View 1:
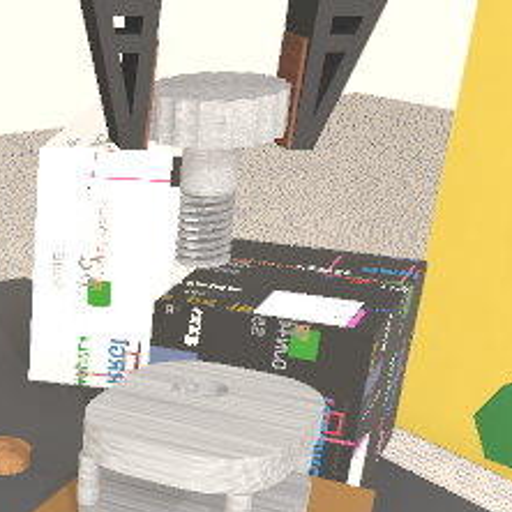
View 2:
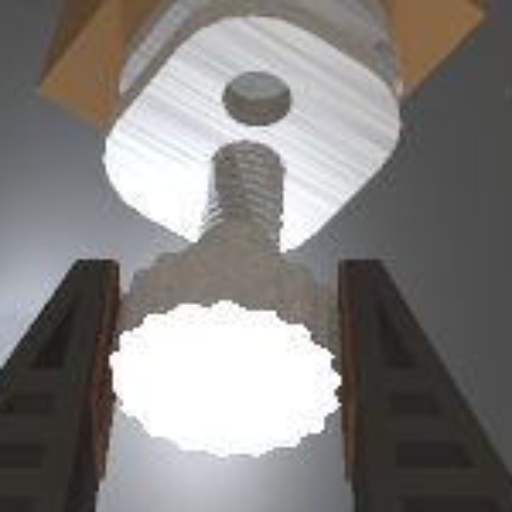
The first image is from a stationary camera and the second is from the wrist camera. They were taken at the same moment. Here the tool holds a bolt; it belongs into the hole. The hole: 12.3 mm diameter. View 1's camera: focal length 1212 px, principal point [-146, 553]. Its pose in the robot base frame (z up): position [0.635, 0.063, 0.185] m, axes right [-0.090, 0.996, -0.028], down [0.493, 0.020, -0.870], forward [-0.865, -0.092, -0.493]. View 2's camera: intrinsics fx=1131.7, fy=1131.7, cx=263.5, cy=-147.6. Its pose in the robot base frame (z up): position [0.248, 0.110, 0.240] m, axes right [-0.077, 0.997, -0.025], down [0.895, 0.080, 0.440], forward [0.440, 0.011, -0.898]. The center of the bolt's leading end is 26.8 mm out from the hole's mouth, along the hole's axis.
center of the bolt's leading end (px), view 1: [202, 260]
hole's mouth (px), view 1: [200, 388]
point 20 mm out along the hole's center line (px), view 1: [210, 301]
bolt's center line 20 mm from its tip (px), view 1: [209, 167]
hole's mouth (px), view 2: [257, 99]
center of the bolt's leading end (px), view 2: [247, 168]
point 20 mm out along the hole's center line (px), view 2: [253, 179]
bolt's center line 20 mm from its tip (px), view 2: [236, 274]
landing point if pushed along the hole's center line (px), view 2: [253, 60]
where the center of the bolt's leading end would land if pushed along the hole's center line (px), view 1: [189, 374]
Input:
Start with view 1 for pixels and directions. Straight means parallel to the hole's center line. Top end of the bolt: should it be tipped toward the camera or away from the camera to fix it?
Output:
away
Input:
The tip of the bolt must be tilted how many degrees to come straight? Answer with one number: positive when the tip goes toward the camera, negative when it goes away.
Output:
+3°
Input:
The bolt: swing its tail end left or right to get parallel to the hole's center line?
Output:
right
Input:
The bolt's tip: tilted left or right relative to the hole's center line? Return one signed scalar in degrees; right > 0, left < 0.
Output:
+2
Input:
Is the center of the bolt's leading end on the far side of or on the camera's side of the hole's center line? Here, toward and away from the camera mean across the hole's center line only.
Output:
far side
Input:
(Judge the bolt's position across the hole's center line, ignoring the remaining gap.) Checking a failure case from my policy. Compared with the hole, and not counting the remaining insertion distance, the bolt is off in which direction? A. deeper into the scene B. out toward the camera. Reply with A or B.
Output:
A
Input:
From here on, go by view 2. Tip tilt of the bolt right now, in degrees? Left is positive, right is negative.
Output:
-2°
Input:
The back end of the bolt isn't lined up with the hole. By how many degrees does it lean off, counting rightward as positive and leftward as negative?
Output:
-2°
